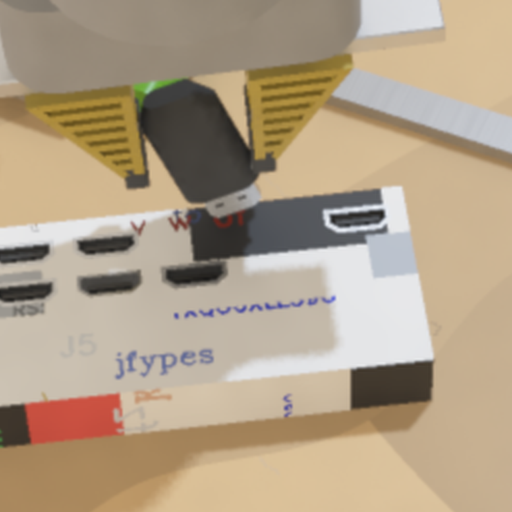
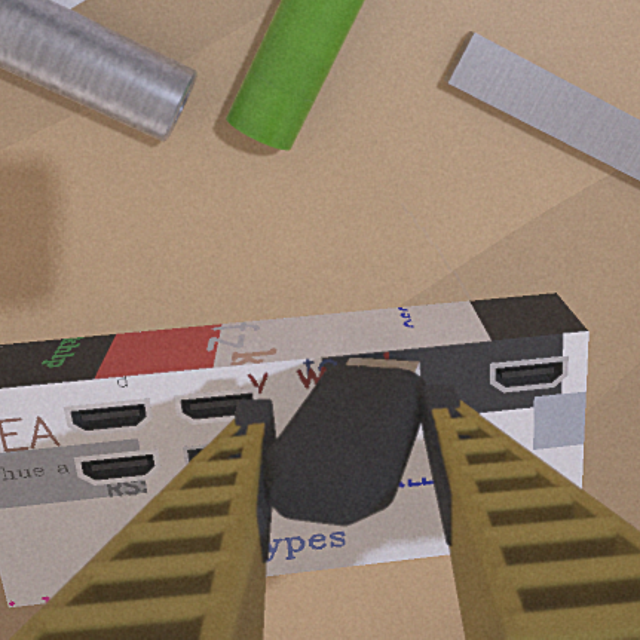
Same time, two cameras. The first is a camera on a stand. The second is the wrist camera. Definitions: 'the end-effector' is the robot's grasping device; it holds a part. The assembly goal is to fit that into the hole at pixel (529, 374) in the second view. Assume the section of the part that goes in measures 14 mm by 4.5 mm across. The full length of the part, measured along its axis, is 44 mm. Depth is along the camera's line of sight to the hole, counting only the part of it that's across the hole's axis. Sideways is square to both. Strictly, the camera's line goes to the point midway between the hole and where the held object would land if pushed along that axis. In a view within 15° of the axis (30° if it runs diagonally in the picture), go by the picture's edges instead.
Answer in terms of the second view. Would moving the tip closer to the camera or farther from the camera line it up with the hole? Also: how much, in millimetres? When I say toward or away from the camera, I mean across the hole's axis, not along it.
15.8 mm farther
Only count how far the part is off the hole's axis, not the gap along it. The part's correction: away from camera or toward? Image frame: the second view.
Away from the camera.
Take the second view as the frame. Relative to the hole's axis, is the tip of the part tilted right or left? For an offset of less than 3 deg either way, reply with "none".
right
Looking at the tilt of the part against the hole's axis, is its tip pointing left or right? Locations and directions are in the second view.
right
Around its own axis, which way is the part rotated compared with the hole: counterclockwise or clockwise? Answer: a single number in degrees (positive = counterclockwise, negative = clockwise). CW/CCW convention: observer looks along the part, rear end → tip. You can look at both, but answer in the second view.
0
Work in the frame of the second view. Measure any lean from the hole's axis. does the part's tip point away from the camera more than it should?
yes
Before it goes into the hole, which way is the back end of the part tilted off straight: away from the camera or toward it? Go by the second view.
The back end is tilted 13° toward the camera.
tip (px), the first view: (236,205)
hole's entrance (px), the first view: (357,218)
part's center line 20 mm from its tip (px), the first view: (206,155)
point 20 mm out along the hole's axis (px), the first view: (358,170)
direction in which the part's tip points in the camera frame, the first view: [0.38, 0.68, 0.63]
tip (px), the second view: (385,369)
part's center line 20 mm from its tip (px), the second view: (359,418)
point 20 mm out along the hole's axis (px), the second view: (564,433)
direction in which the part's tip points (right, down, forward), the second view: [0.25, -0.18, 0.95]
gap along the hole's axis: 2.7 mm
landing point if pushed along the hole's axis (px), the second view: (383,362)
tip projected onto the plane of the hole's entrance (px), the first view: (236,211)
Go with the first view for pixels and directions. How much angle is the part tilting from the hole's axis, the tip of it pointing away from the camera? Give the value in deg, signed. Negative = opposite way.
-5
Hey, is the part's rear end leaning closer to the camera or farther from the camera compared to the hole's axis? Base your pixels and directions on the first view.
farther
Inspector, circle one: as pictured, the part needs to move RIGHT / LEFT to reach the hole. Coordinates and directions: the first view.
Right
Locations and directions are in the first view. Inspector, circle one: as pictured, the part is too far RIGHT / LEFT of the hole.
Left
